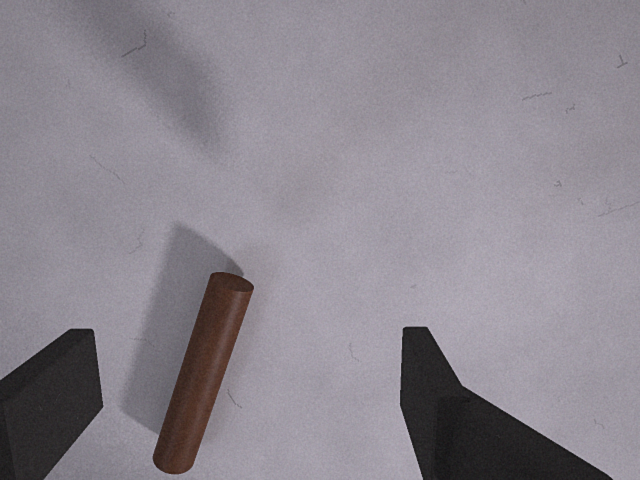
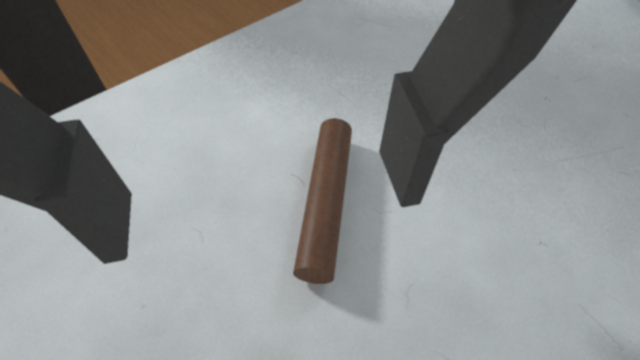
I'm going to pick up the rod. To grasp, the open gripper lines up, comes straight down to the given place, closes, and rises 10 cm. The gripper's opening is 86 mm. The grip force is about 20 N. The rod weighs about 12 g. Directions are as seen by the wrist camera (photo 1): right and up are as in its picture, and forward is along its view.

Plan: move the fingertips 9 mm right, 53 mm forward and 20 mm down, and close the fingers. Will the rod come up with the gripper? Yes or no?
No

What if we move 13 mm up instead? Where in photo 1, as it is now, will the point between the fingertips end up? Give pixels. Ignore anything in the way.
(250, 323)

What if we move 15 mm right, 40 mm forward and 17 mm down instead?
(307, 382)

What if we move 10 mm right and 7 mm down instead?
(284, 393)
